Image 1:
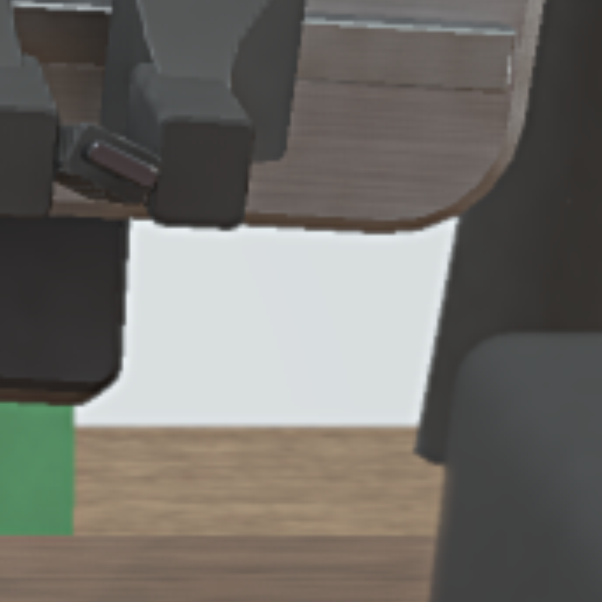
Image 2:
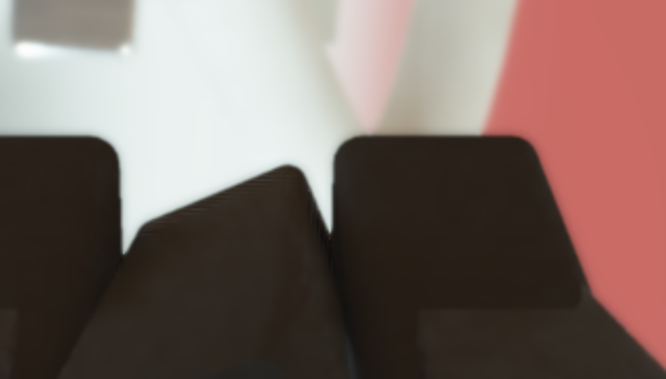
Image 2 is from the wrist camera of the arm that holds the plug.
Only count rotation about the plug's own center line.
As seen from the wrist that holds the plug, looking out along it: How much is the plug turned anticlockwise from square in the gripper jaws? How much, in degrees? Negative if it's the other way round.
23

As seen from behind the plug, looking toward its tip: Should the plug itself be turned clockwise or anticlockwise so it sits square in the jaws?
Clockwise

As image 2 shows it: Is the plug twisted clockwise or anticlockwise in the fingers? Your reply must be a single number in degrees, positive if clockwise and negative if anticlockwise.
-23

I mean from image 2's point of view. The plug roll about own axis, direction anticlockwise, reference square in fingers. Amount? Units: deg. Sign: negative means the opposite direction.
23
